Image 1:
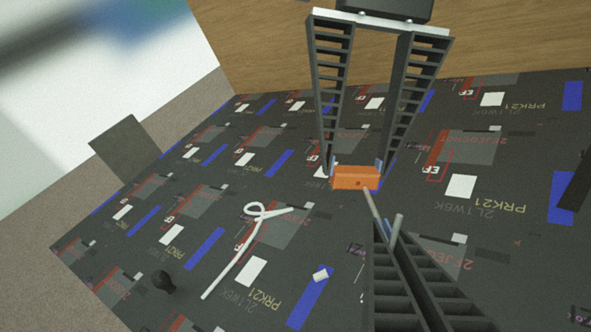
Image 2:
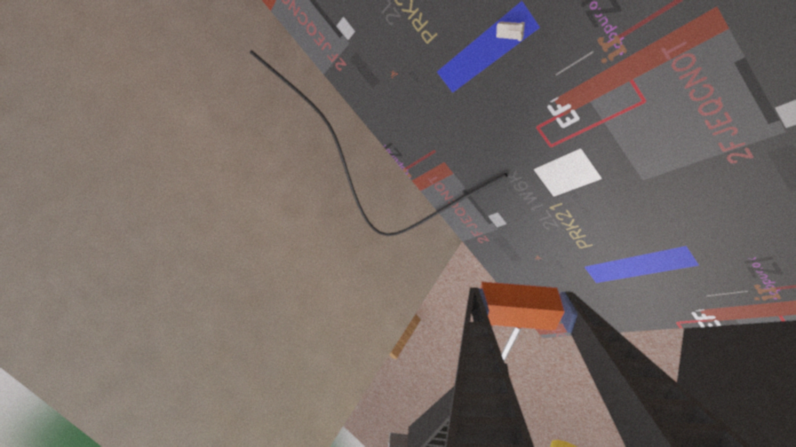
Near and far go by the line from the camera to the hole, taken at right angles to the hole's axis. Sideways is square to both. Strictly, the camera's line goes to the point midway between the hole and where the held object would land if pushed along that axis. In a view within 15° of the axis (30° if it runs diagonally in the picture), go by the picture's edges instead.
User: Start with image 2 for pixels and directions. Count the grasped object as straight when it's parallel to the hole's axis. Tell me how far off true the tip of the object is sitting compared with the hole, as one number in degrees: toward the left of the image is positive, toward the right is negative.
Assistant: -3°
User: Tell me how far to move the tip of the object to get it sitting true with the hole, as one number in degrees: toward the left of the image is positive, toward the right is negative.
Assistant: 3°
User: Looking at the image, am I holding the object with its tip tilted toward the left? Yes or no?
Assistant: No
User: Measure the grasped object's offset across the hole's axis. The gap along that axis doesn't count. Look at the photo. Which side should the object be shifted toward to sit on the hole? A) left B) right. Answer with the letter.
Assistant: A
